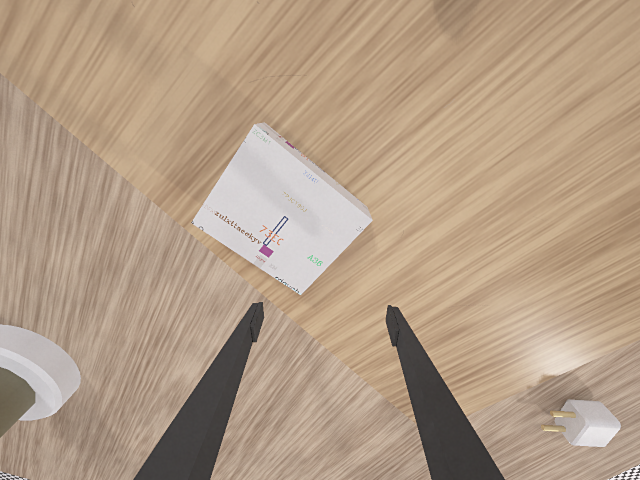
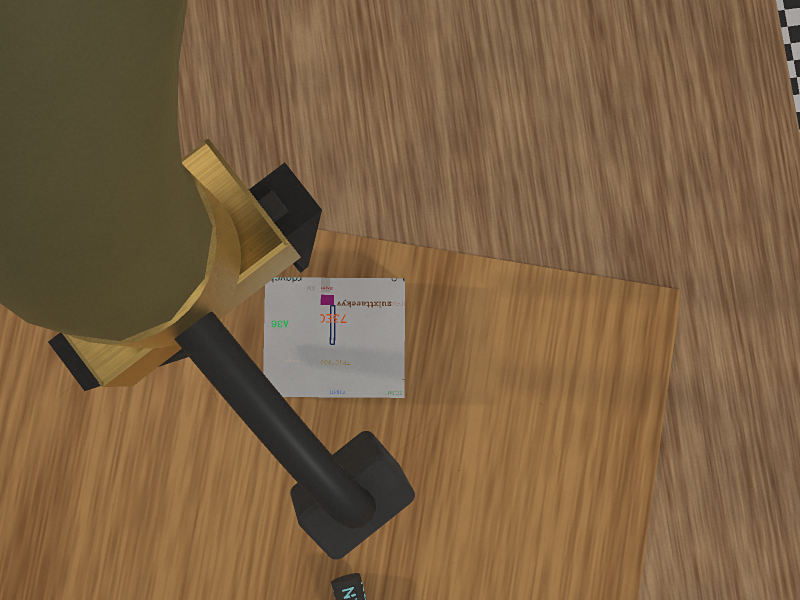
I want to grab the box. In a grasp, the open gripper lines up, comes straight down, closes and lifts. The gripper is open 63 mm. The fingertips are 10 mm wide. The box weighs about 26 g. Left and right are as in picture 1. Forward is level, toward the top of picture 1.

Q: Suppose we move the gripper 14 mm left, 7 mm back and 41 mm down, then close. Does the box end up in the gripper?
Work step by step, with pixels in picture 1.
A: Open fingertips: (257, 276) and (352, 278)
Their height above the table: 5 mm
Way in: clear.
The fingers overlap it by 17 mm from their tips.
They meet a corner or a slope.
That's too steep for friction to hold.
Answer: No.

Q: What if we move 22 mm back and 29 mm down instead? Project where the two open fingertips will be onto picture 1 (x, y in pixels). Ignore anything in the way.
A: (276, 307) and (373, 309)

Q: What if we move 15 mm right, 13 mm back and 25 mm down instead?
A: (299, 299) and (401, 302)

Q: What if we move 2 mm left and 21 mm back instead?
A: (263, 339) and (378, 343)

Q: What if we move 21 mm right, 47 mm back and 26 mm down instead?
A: (309, 340) and (403, 342)

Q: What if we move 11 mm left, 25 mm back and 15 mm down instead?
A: (254, 325) and (358, 328)

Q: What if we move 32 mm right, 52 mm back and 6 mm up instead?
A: (324, 389) and (435, 392)

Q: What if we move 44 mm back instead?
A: (269, 369) and (377, 372)

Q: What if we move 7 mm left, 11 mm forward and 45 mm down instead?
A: (266, 250) and (363, 252)
